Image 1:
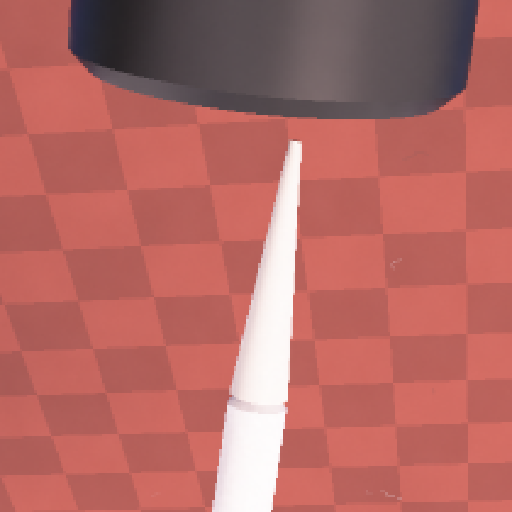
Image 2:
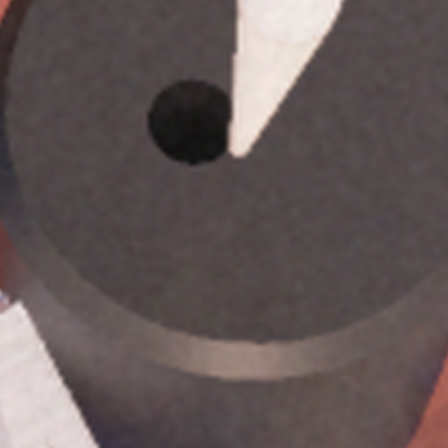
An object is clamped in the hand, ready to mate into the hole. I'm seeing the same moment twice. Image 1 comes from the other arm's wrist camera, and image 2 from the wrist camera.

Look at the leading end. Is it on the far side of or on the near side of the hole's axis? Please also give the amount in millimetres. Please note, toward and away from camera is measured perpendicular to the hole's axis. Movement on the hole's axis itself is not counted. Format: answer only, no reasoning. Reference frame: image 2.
Near side, 3 mm

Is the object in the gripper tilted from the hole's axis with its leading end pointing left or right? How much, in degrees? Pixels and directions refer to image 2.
Left, 4°

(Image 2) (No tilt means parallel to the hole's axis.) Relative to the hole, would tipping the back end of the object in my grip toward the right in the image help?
No

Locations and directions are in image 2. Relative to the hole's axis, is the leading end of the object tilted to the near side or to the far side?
Far side

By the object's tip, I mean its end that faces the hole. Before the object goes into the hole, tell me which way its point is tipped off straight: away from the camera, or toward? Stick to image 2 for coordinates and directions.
Away
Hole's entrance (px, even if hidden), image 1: [305, 83]
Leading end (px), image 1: [295, 141]
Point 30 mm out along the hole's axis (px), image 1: [272, 369]
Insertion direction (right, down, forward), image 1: [0.09, -0.94, -0.34]
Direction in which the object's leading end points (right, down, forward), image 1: [0.13, -0.95, -0.27]
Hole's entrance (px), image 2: [193, 122]
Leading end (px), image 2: [238, 147]
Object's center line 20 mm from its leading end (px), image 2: [275, 38]
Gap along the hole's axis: 5 mm
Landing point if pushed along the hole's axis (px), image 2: [235, 173]
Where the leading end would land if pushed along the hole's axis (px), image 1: [301, 91]
